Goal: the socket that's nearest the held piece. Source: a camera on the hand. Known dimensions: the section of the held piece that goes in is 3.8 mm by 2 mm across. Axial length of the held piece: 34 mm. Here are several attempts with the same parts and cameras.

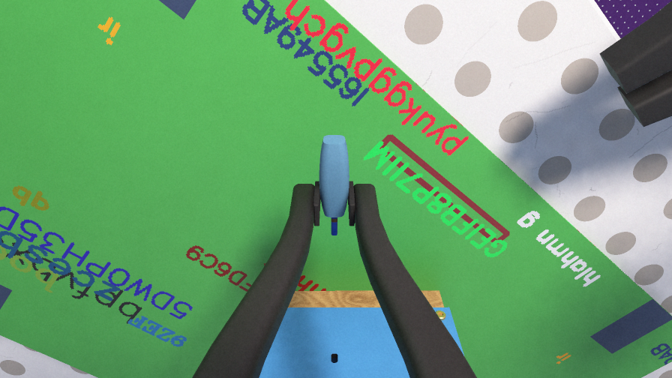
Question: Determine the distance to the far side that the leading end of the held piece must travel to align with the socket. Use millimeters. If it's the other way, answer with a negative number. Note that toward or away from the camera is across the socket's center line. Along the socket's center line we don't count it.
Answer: 0.0

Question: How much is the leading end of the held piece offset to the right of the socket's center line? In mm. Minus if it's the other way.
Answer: 0.0

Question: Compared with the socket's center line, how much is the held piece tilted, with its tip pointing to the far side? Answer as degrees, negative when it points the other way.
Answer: 0
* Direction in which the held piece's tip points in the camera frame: [0.00, 0.86, 0.51]

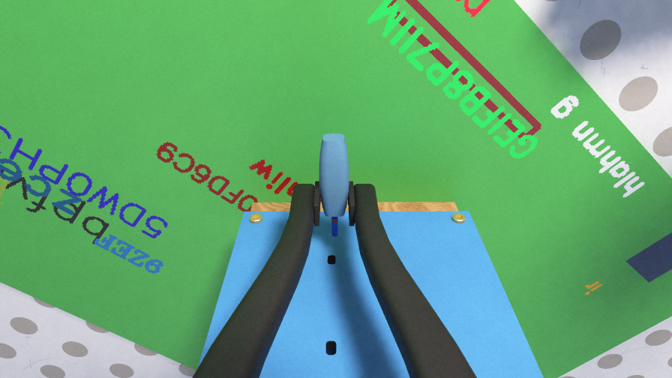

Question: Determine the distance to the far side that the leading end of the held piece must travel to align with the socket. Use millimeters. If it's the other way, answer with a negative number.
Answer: -3.5

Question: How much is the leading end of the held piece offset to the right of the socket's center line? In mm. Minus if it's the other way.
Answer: 1.1

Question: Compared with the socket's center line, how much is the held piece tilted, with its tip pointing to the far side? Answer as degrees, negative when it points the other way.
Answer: -6
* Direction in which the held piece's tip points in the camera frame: [0.01, 0.89, 0.46]

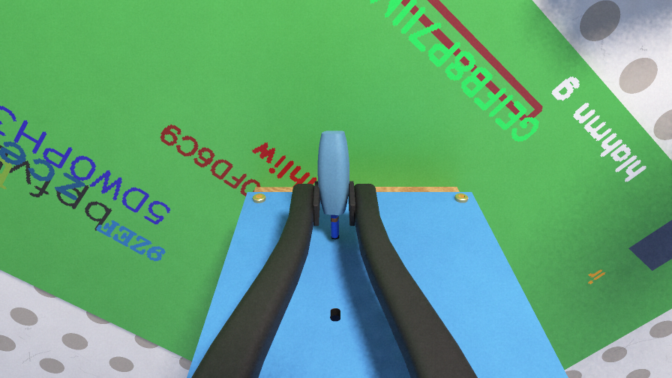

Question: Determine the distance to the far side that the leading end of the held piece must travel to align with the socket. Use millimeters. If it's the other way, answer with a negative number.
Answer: 3.6

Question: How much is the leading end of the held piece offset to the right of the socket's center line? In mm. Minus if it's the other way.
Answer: 0.1

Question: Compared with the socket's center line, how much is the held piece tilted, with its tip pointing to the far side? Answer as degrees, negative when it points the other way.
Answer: -15
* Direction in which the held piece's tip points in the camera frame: [0.02, 0.96, 0.27]
